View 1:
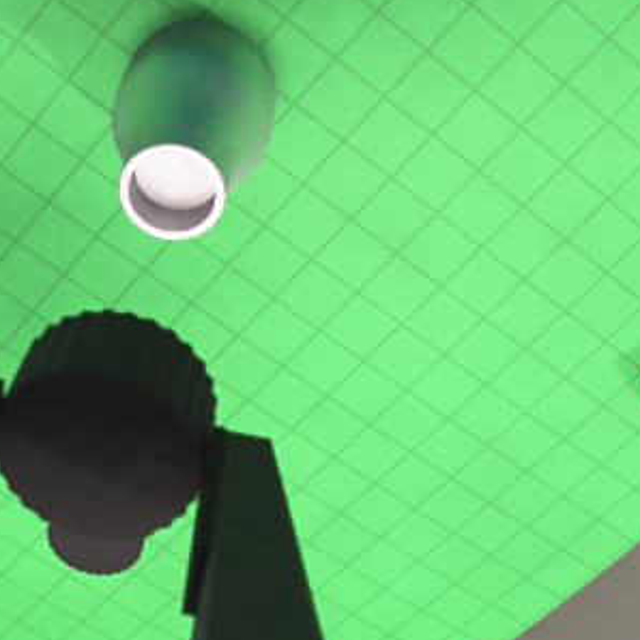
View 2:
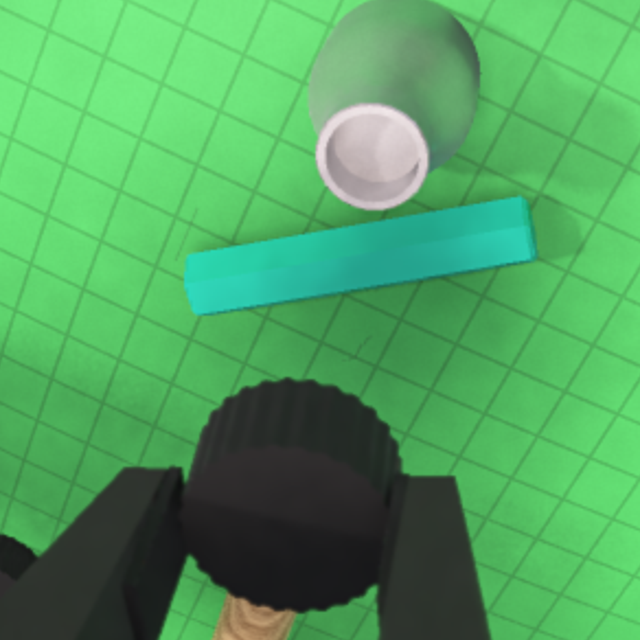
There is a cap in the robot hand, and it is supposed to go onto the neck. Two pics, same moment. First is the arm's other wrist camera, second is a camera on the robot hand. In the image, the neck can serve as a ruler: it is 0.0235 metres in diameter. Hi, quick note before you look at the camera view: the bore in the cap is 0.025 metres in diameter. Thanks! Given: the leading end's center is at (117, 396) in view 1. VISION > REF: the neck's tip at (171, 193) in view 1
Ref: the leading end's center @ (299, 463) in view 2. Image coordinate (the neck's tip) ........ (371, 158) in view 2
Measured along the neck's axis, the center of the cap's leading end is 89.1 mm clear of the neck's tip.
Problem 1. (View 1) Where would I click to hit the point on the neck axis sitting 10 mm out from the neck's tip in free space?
(165, 215)

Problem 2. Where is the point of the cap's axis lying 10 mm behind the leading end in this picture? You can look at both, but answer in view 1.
(103, 434)

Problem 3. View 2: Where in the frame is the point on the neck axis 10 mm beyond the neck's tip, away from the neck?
(365, 177)

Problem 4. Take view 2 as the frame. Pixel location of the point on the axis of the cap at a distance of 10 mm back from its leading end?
(291, 506)

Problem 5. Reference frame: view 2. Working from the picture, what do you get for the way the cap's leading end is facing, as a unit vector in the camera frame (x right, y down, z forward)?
[-0.05, -0.42, 0.91]

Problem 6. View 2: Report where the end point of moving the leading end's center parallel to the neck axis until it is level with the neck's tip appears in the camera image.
(370, 214)

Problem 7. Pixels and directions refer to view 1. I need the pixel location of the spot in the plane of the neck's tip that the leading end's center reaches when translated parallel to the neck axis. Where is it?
(185, 143)

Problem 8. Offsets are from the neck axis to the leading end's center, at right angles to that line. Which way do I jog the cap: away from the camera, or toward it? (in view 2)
toward

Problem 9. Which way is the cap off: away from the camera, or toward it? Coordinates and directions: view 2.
away

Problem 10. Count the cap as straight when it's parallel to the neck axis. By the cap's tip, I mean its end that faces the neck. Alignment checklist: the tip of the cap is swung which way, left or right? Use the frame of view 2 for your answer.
left

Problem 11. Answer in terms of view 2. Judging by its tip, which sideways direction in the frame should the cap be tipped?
Right
